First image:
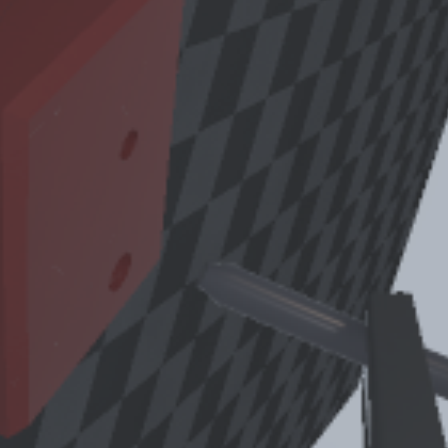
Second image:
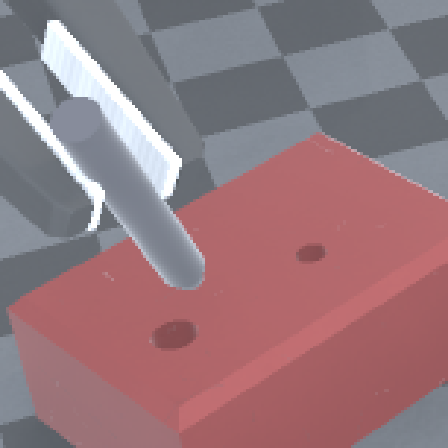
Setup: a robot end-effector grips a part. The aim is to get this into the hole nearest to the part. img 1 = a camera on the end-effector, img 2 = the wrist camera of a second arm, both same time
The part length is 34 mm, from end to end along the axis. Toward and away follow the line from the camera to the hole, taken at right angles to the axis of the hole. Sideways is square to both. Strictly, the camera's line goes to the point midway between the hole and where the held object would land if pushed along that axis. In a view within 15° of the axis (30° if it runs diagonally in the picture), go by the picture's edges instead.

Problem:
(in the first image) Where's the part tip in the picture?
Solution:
(202, 273)
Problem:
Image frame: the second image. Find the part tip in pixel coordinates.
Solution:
(190, 277)
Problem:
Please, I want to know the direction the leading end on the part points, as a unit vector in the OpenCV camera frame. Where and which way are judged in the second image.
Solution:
[0.08, 0.49, 0.87]
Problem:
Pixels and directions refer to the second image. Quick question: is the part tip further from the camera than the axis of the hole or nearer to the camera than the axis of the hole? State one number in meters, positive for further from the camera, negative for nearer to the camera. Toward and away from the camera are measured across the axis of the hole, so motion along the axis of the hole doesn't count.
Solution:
-0.0019
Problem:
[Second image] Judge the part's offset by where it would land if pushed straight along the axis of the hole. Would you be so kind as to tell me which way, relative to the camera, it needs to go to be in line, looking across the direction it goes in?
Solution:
Away from the camera
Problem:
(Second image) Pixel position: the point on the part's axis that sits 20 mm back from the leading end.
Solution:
(127, 191)
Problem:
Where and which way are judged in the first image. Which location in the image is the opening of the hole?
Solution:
(120, 272)
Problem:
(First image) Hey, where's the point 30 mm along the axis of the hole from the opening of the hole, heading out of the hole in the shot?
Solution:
(385, 380)
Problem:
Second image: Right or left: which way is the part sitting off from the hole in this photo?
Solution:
right
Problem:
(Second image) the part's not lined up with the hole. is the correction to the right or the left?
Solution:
to the left
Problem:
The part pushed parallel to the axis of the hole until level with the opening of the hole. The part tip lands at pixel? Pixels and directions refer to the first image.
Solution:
(135, 245)
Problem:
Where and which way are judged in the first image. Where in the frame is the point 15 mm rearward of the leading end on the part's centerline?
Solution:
(326, 328)
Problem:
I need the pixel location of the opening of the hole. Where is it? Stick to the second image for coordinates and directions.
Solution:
(174, 335)
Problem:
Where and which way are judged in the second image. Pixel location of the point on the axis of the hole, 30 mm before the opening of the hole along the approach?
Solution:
(118, 89)
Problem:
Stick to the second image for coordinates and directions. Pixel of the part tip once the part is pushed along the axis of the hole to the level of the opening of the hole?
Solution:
(203, 339)
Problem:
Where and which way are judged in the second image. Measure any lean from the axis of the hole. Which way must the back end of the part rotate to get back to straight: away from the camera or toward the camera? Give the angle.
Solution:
Away from the camera, 27.0°
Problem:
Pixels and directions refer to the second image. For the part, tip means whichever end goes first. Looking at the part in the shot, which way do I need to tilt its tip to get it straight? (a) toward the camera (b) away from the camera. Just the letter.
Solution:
a
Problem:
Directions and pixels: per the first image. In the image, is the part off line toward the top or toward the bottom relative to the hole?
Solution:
Toward the top
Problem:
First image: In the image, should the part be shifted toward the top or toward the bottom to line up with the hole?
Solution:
Toward the bottom
